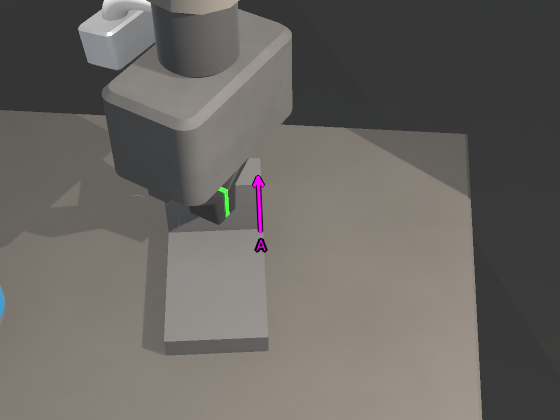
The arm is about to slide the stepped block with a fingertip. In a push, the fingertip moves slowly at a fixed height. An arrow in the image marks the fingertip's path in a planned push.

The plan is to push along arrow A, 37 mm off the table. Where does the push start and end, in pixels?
From [260, 231] to [258, 177]

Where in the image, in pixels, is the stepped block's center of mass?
[215, 243]

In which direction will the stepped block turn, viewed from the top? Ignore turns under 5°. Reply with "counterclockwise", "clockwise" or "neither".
counterclockwise
